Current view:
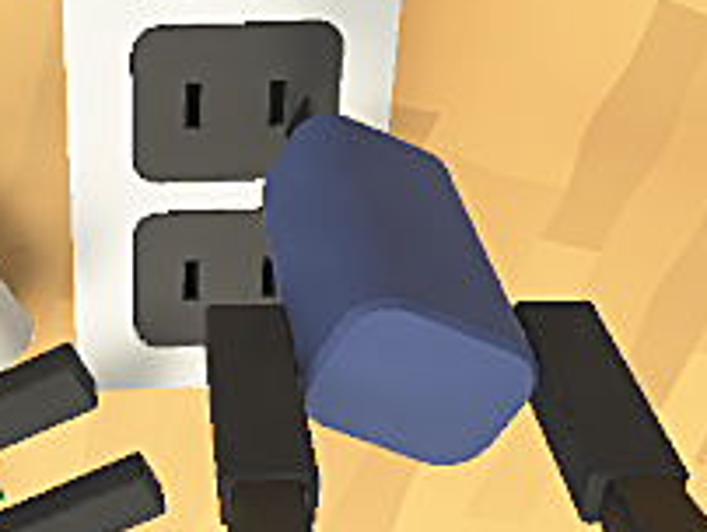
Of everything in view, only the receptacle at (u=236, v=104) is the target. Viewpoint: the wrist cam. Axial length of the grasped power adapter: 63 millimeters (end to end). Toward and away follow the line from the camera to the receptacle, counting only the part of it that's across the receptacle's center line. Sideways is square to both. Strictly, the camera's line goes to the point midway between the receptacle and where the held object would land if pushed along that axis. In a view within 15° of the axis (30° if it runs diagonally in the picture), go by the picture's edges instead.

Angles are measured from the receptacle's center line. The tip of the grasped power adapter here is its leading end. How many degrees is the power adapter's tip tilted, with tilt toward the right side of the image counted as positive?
5°
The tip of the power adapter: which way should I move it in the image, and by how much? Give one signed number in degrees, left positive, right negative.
5°
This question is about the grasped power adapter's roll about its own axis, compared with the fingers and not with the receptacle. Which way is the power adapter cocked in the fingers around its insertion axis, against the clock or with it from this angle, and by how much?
With the clock, 25°
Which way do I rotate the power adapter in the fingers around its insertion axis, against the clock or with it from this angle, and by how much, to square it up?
Against the clock, 25°
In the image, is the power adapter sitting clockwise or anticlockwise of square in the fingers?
clockwise
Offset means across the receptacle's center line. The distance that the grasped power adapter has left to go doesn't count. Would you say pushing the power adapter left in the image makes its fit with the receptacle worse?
No
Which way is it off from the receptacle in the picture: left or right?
Right
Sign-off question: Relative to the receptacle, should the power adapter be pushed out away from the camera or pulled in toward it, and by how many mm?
In toward the camera, 10.4 mm
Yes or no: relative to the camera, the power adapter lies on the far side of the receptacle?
Yes
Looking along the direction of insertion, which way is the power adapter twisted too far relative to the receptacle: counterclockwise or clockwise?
clockwise
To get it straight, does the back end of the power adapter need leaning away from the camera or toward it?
Toward the camera
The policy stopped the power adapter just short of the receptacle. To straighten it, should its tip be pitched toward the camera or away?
Its tip should be pitched away from the camera.
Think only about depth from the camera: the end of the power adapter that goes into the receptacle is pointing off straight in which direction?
Toward the camera
